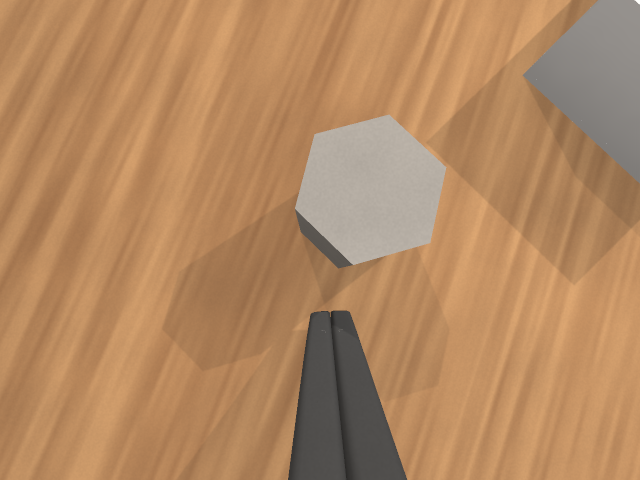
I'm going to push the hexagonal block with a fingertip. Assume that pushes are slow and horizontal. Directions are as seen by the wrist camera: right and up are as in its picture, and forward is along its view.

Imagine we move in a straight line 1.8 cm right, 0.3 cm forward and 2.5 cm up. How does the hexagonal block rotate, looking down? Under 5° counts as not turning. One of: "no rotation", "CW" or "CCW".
CCW

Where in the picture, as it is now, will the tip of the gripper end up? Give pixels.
[380, 245]

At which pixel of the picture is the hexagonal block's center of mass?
[358, 206]

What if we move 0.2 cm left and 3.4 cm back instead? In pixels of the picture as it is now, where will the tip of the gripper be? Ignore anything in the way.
[326, 350]

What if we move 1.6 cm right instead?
[375, 316]
